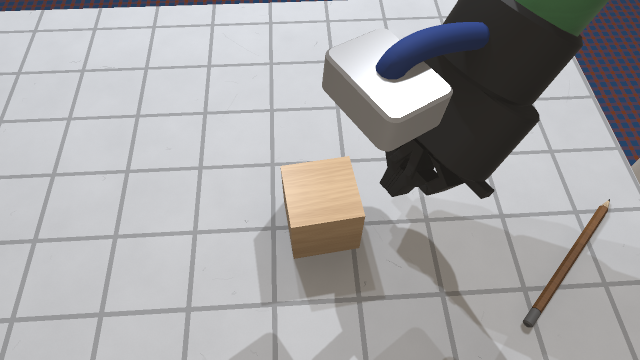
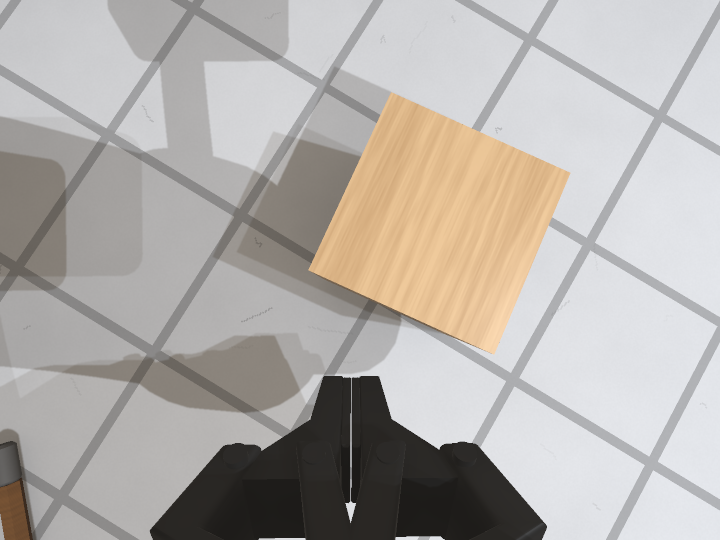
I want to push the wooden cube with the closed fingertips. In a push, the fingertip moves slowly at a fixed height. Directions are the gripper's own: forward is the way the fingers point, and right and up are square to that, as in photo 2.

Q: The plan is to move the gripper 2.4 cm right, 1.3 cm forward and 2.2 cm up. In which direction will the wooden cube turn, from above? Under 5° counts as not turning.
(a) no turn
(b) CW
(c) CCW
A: c

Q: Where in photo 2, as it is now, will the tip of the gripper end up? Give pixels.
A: [441, 308]

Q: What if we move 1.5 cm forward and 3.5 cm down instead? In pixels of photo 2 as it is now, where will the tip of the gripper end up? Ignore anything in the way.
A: [351, 443]

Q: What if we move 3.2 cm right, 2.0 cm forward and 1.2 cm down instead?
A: [449, 383]

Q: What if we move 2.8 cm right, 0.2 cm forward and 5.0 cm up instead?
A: [486, 224]

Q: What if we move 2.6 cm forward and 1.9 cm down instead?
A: [351, 385]
